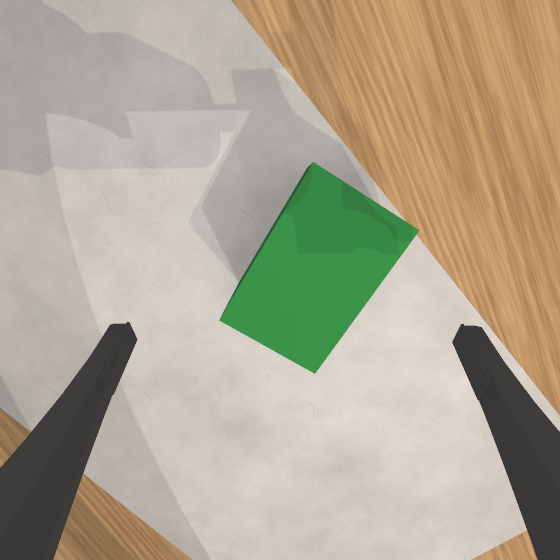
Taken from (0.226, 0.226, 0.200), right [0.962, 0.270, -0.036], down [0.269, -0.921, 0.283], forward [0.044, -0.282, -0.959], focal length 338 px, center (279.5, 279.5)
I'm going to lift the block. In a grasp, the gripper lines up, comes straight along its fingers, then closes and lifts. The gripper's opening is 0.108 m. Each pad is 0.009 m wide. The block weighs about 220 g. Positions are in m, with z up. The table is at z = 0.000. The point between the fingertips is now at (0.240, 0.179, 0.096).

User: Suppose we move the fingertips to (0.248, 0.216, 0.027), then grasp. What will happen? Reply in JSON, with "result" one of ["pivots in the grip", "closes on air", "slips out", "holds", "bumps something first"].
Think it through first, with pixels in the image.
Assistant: Open fingertips: (221, 211) and (437, 210)
Their height above the table: 0.027 m
Way in: clear.
The fingers overlap it by 0.038 m from their tips.
Width at the pads: 0.070 m
Once gripped, the pads press on it about 10° from head-on.
Weight: about 220 g
Center of mass: (310, 261)
The pads can hold that.
Answer: {"result": "holds"}
